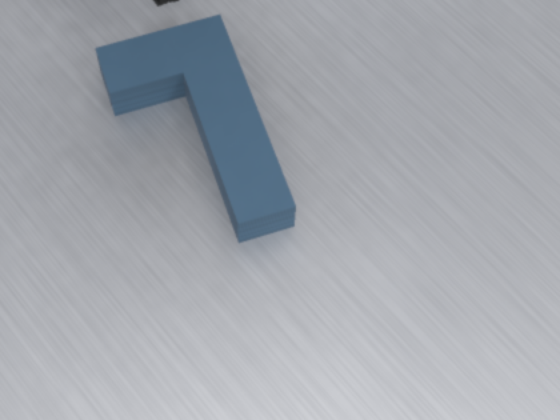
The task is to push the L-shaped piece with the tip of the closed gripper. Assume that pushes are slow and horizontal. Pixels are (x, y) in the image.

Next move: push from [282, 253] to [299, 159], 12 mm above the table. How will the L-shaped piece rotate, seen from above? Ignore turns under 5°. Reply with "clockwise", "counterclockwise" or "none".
counterclockwise
